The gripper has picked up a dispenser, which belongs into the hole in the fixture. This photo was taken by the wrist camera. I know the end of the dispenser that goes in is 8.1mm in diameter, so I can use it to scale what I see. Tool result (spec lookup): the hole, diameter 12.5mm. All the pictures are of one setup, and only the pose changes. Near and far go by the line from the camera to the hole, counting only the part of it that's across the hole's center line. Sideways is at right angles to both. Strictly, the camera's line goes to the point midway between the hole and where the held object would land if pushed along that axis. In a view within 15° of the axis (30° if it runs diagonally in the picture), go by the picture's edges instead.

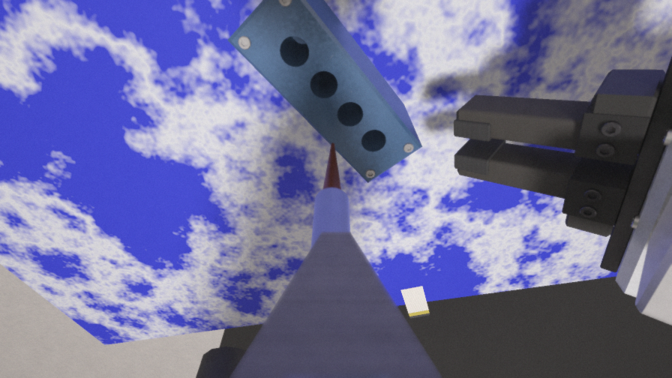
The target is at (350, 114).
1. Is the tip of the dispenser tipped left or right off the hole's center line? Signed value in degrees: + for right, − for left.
0
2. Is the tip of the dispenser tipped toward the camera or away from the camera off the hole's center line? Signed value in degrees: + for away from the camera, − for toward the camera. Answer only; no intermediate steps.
0
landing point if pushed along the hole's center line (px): (332, 135)

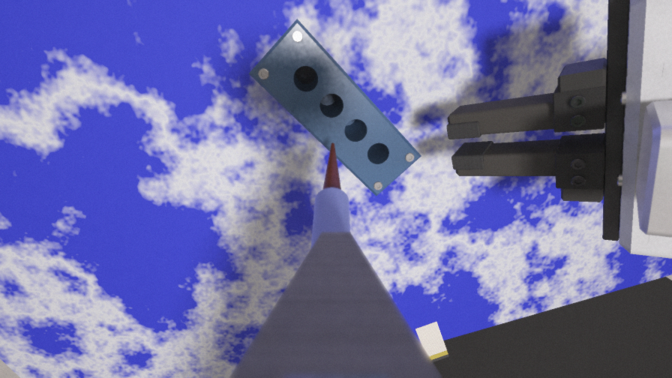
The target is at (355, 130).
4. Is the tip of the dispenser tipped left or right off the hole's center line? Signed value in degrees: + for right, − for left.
5
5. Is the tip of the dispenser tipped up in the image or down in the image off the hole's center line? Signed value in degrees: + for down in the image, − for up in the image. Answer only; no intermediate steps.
-13
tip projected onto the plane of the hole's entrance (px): (329, 132)

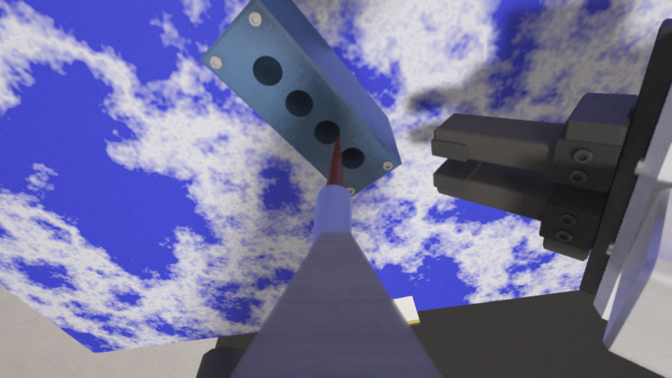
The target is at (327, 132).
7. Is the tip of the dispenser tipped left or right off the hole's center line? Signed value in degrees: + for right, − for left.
2
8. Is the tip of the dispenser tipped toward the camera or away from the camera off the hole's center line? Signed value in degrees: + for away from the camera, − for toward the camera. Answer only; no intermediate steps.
-2
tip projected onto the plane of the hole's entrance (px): (337, 136)

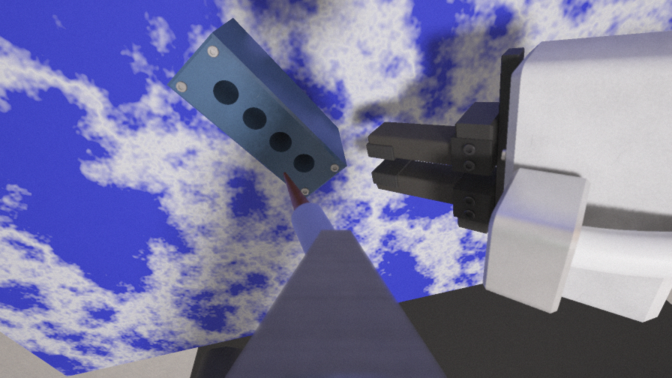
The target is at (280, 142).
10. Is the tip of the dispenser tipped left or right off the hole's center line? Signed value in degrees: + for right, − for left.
-13
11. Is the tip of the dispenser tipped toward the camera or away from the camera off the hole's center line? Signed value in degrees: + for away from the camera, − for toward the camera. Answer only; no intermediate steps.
10
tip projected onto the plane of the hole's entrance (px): (286, 146)

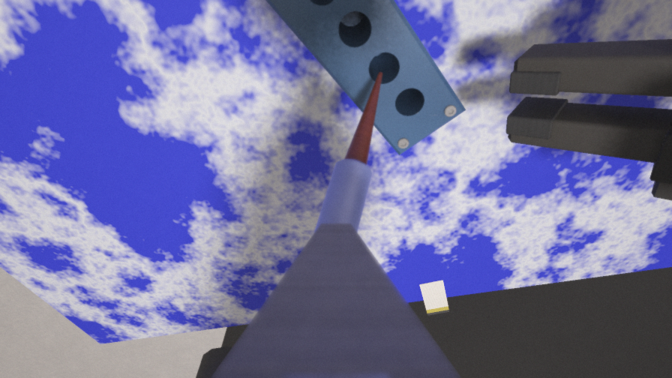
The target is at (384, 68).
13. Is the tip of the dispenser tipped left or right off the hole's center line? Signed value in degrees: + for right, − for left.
26
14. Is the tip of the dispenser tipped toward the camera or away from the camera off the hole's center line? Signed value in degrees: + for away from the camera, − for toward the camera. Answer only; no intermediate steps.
-20
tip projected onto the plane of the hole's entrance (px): (378, 67)

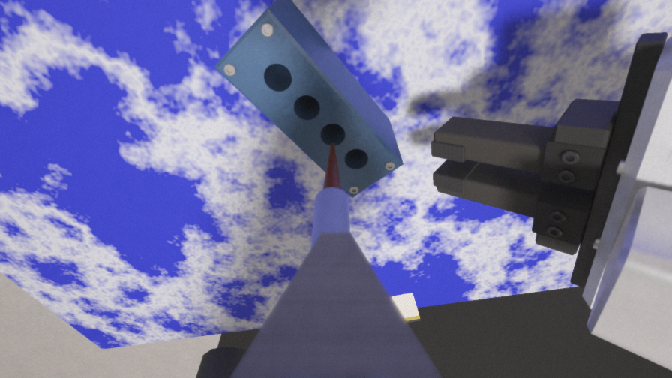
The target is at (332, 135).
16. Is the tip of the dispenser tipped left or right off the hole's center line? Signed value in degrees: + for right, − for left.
0
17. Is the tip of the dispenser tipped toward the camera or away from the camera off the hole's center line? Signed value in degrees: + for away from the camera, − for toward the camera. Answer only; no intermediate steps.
0
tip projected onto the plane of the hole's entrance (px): (332, 135)
